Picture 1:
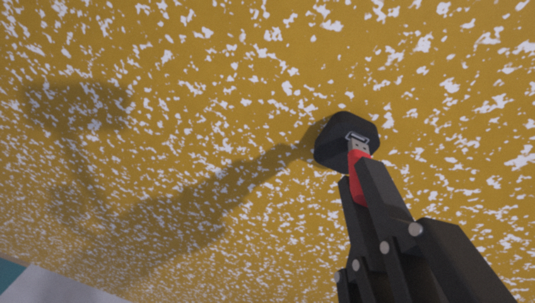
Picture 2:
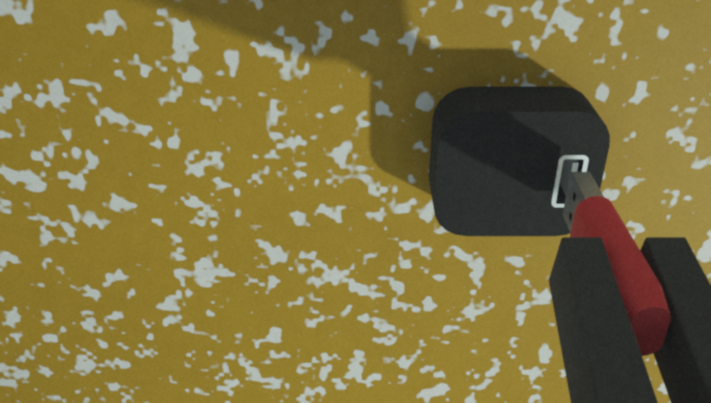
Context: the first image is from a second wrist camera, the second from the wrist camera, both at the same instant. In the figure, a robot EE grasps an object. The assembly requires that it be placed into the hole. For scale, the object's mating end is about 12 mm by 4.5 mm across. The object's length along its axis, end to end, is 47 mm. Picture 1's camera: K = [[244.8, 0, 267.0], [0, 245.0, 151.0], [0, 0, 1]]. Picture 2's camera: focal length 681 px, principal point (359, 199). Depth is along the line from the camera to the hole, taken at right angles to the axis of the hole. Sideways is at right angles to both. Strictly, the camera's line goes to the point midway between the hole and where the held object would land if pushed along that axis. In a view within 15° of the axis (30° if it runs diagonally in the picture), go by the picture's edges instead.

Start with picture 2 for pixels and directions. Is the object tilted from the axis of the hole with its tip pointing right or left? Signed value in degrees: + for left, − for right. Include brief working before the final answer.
Tip at (575, 193)
30 mm back along its center line: (616, 273)
If it were straight, that would be at (616, 272)
The difference has a component of 0.1 px left
At about 5.32 px/mm, that's 0.1 / 5.32 = 0.0 mm
Its tail end leans asin(0.0 / 30) = 0° that way
=> 0
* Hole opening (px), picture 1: (357, 138)
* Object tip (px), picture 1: (357, 143)
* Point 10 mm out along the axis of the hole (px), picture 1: (358, 148)
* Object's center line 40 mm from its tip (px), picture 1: (363, 190)
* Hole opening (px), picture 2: (569, 181)
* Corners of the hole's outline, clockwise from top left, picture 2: (563, 159), (584, 159), (575, 203), (555, 203)
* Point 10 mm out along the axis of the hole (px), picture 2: (581, 204)
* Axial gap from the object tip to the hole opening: 5.4 mm
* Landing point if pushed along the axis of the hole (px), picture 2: (569, 181)
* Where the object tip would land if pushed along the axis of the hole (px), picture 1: (357, 138)
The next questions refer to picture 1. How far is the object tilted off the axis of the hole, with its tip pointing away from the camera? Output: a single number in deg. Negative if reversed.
0
